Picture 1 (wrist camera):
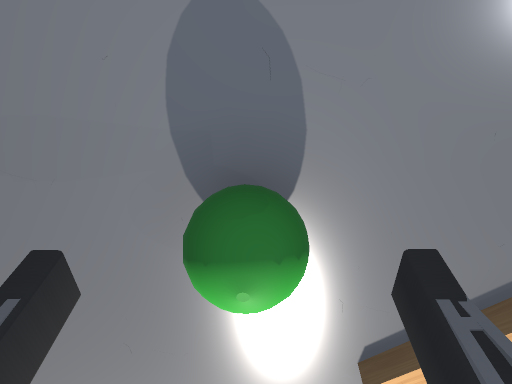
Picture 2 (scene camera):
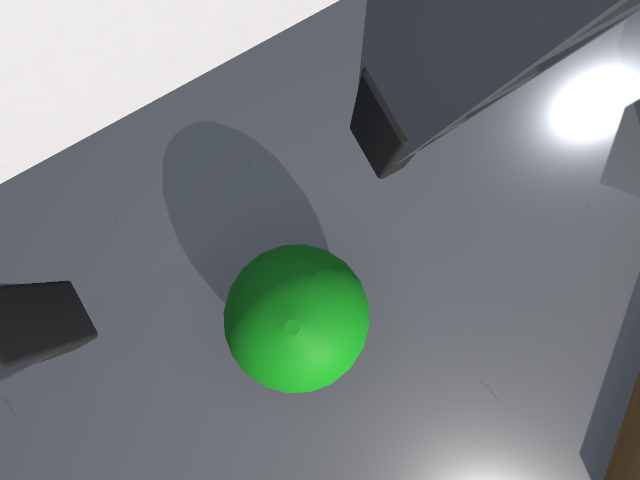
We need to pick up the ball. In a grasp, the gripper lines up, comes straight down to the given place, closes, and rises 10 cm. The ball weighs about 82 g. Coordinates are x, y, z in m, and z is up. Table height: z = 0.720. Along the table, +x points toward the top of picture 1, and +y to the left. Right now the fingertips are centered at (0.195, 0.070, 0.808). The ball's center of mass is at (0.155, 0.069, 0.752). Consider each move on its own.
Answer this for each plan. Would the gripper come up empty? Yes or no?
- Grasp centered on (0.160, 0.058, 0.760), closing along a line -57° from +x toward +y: No
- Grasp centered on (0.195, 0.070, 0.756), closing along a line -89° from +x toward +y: Yes
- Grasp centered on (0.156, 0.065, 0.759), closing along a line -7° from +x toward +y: No
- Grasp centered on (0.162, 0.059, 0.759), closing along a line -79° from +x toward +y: No
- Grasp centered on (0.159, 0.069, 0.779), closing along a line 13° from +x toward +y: Yes
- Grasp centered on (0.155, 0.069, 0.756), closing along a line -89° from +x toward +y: No
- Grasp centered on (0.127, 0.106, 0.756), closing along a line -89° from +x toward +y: Yes
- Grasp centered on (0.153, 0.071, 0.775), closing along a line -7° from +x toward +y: Yes
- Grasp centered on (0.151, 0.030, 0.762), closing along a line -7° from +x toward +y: Yes
